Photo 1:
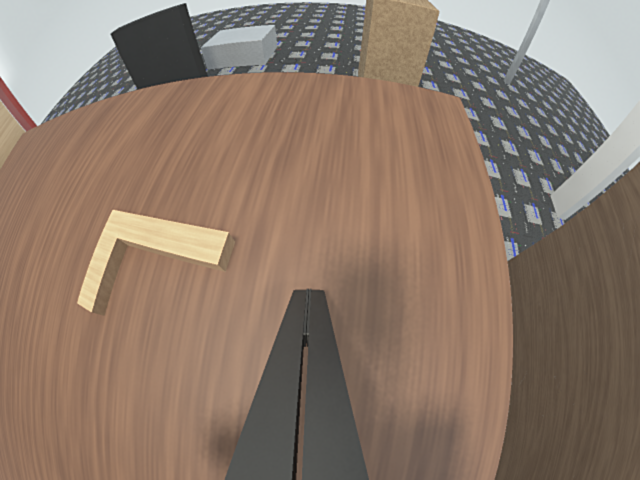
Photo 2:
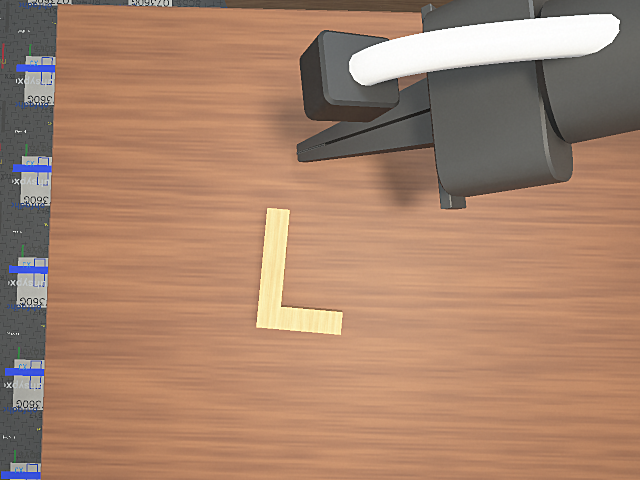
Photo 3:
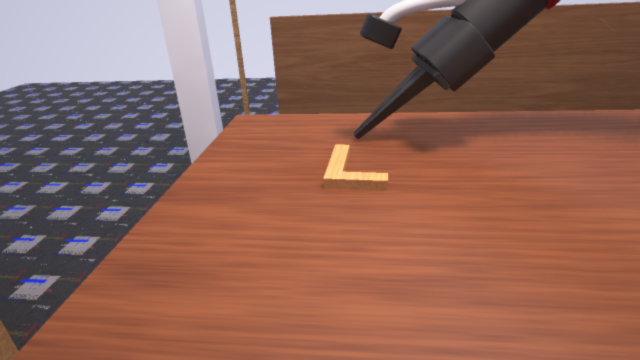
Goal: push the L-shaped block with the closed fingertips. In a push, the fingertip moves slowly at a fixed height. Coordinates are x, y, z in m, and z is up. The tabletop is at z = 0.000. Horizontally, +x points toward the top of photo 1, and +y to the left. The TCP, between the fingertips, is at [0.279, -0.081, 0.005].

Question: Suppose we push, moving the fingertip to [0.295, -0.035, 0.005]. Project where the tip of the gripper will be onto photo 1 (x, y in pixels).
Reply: [207, 256]

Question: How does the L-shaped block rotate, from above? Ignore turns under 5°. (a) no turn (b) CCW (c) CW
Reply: a
